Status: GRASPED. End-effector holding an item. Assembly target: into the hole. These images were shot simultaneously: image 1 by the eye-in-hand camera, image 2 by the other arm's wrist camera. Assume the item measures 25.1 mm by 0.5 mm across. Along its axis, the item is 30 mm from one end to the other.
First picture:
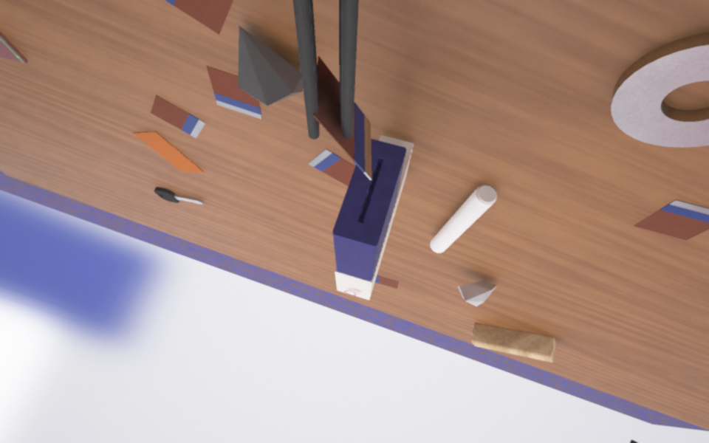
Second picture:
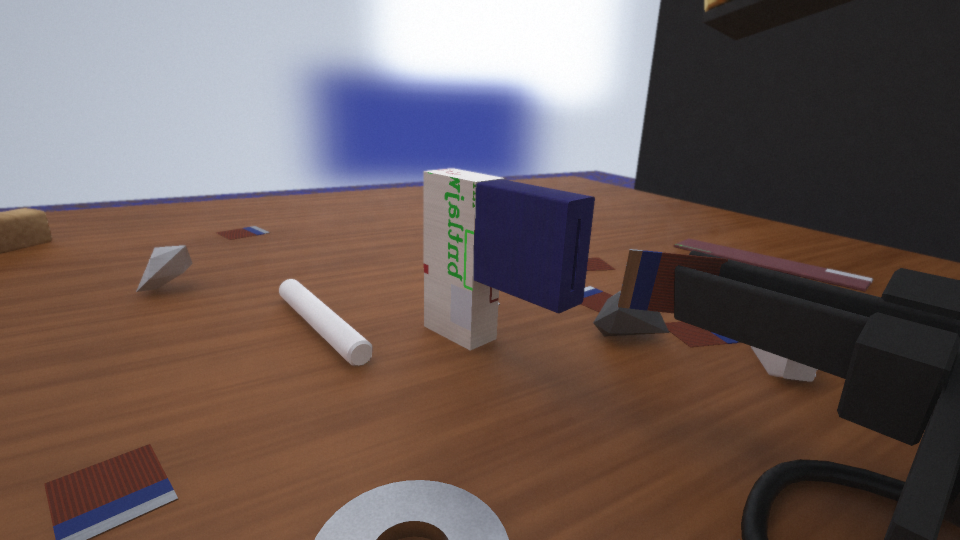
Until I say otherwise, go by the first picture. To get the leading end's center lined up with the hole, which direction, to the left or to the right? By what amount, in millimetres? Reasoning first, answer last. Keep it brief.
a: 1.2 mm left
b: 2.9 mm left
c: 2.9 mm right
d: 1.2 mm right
Leading end at (370, 149), hole at (370, 189)
Gap along the axis ≈ 18.0 mm
Pushed straight in, it lands at (368, 177)
Its miss has a component of 3.5 px to the left
Scale that way ≈ 2.82 px/mm
Offset = 3.5 / 2.82 = 1.2 mm
Final answer: d
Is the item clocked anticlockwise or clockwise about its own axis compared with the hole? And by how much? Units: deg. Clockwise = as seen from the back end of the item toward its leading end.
20° anticlockwise
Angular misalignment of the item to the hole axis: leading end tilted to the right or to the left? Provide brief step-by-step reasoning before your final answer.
Leading end at (370, 149)
20 mm back along its center line: (335, 107)
If it were straight, that would be at (373, 110)
The difference has a component of 38.4 px to the left
At about 3.55 px/mm, that's 38.4 / 3.55 = 10.8 mm
Its back end leans asin(10.8 / 20) = 33° that way, so its leading end points to the right
Final answer: Right
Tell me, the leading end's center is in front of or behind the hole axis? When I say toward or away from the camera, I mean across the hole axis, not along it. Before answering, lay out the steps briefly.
The first picture: leading end at (370, 149), hole at (370, 189)
The second picture: leading end at (623, 279), hole at (576, 255)
Let g be the gap along the axis, d the offset away from the first picture's camera, and s the offset to the right in the first picture
s ≈ -1.2 mm
In the first picture it looks 12.4 mm out along the axis: 0.47 g + 0.88 d + 0.01 s = 12.4
In the second picture it looks 17.2 mm out along the axis: 0.85 g + 0.28 d - 0.44 s = 17.2
Solving: g = 18.2 mm, d = 4.4 mm
Final answer: Behind
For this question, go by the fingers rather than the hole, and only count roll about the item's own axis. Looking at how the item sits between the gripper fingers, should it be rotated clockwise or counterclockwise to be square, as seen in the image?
Counterclockwise
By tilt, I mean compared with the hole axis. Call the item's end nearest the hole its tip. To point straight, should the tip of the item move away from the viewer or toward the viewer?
away
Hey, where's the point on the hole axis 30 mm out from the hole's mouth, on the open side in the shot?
(375, 140)
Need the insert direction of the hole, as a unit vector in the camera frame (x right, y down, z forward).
[0.01, 0.39, 0.92]
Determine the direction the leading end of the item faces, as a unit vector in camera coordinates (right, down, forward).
[0.53, 0.48, 0.69]
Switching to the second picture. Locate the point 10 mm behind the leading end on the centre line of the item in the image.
(654, 282)
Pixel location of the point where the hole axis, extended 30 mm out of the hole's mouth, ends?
(655, 278)
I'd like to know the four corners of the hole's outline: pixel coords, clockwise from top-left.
(578, 219), (581, 218), (573, 290), (570, 291)
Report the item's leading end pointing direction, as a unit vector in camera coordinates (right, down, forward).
[-0.98, -0.11, 0.17]
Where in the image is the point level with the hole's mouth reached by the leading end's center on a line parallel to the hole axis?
(578, 265)
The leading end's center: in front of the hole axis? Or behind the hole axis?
Behind
